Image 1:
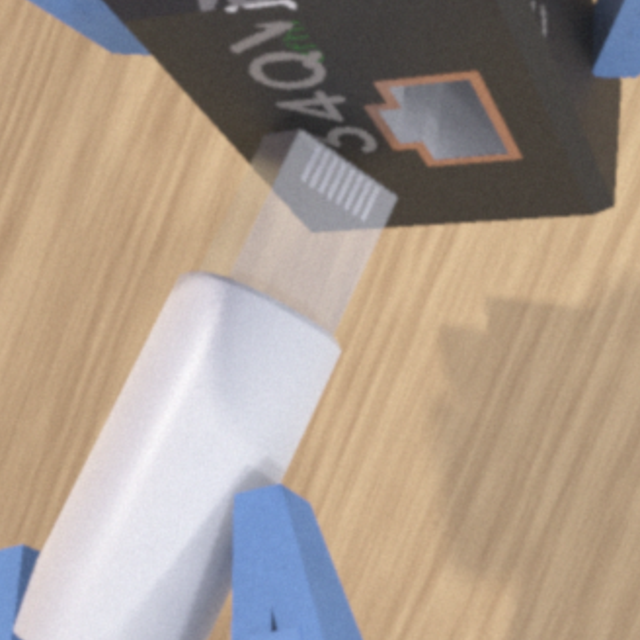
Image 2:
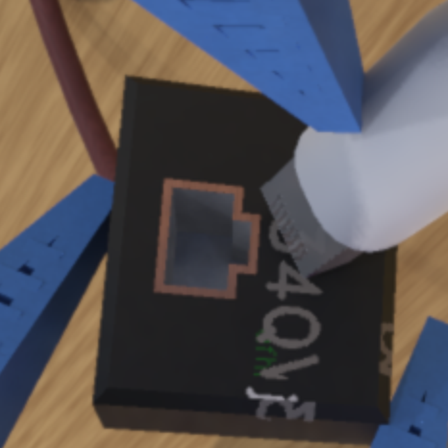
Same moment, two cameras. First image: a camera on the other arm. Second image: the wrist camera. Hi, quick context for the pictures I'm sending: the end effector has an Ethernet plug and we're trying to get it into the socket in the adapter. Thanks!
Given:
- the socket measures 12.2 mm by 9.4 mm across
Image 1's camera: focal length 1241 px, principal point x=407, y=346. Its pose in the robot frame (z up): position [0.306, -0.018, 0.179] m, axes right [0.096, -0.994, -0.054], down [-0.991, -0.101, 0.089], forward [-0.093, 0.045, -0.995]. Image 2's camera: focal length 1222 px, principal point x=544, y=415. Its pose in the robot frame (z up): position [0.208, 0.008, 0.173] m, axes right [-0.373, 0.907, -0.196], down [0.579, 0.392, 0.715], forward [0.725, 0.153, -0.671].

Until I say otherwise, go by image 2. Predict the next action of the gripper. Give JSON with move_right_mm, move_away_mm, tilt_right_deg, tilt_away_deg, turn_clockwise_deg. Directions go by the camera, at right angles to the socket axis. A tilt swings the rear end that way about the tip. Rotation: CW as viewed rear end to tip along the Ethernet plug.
{"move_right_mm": -12.0, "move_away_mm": -2.0, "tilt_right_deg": -19, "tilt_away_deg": -1, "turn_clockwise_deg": 31}
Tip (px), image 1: x=332, y=164
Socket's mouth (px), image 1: x=451, y=121
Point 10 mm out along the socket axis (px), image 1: x=439, y=224
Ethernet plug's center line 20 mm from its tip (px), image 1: x=238, y=359
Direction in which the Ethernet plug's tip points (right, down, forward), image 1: [0.40, -0.89, 0.21]
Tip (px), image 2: x=304, y=226
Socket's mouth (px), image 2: x=199, y=238
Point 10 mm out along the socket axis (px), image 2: x=197, y=207
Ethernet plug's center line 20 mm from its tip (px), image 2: x=378, y=167
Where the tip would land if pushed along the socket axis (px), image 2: x=303, y=232
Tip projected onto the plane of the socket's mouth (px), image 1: x=335, y=145

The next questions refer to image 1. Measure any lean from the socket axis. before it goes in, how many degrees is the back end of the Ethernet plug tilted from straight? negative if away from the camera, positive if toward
-9°

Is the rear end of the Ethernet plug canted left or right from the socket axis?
Left

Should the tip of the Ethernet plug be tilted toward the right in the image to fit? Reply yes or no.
no
